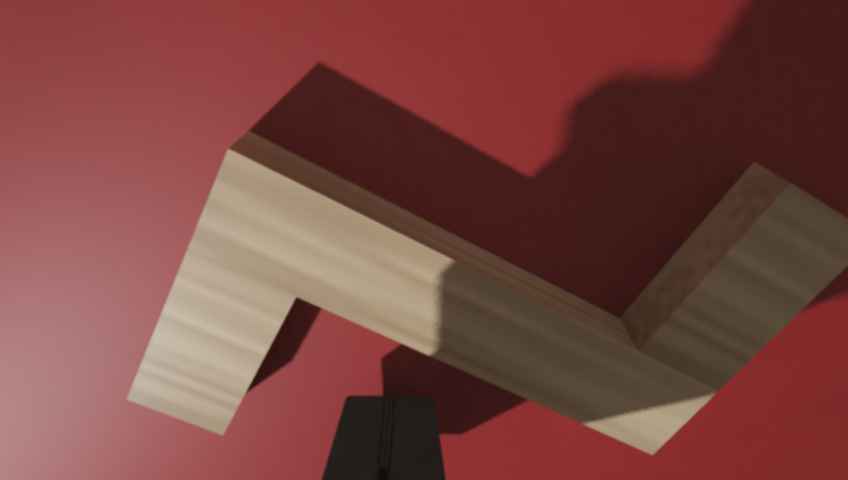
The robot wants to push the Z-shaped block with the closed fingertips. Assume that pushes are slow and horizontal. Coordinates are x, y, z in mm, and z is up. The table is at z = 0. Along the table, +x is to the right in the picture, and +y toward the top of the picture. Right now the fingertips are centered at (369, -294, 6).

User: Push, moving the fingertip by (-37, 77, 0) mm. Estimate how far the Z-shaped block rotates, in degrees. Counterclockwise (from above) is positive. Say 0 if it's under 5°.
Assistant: -39
